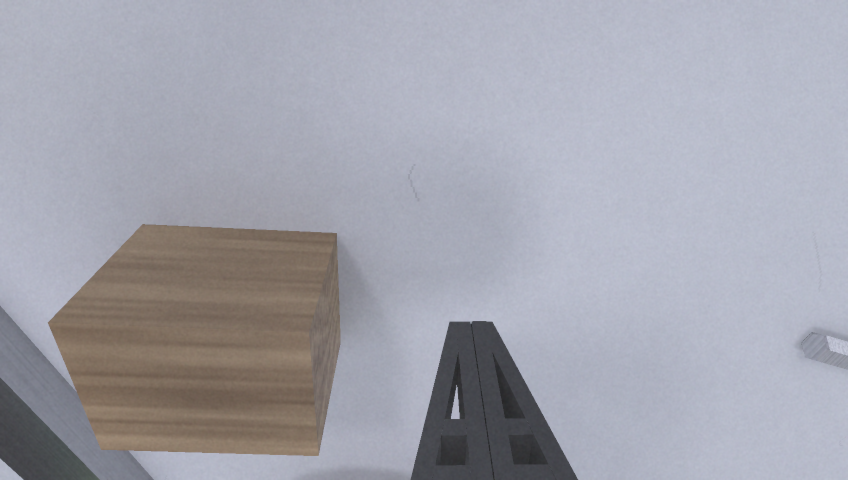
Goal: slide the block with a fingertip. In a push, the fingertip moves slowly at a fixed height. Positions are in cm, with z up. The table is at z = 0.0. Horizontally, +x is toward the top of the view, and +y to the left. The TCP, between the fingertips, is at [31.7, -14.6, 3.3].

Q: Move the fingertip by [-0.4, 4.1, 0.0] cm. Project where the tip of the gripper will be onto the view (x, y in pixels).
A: [274, 350]

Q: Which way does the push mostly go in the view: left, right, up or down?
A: left

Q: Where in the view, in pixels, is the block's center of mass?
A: [226, 334]

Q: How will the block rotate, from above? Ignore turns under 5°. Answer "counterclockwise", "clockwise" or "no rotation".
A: counterclockwise

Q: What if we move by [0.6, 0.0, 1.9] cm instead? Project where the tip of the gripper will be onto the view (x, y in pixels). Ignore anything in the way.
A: [481, 386]

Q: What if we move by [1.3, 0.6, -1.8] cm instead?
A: [440, 236]

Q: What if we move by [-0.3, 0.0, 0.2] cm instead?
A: [470, 353]

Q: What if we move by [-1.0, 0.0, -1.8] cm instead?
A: [461, 316]

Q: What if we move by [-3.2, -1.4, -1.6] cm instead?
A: [511, 384]

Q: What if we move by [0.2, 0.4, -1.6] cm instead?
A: [448, 283]
